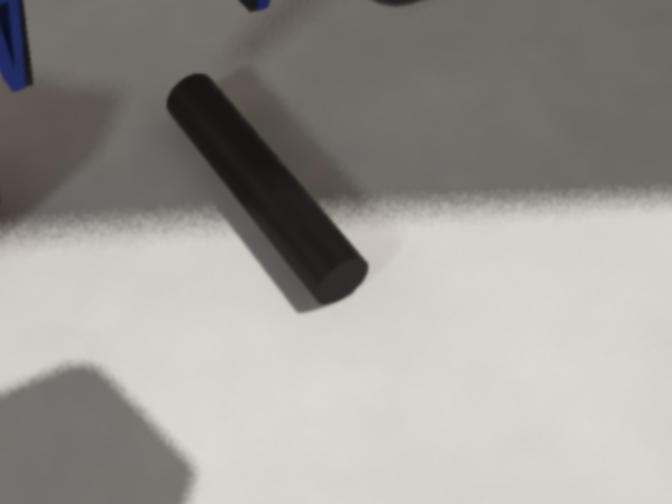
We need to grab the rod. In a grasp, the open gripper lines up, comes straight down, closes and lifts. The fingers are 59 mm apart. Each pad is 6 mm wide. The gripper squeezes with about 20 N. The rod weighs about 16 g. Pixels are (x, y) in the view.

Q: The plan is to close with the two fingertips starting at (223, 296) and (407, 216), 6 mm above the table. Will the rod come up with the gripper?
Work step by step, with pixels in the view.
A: Way in: clear.
The fingers overlap it by 10 mm from their tips.
Width at the pads: 15 mm
Once gripped, the pads press on it head-on.
Weight: about 16 g
Center of mass: (260, 182), 29 mm horizontally from the middle of where it's gripped
The pads can hold that.
Answer: Yes
